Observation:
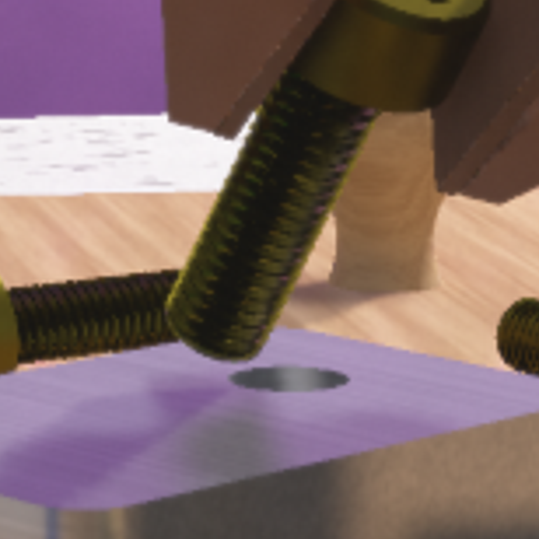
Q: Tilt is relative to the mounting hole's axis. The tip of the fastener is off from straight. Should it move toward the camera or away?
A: toward
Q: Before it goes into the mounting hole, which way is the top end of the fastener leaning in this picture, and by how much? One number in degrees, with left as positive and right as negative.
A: -21°
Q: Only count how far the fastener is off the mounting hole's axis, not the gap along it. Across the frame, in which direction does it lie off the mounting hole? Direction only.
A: left
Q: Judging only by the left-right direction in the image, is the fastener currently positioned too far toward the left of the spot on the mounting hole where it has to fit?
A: Yes
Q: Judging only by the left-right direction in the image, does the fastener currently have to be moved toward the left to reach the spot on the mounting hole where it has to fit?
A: No
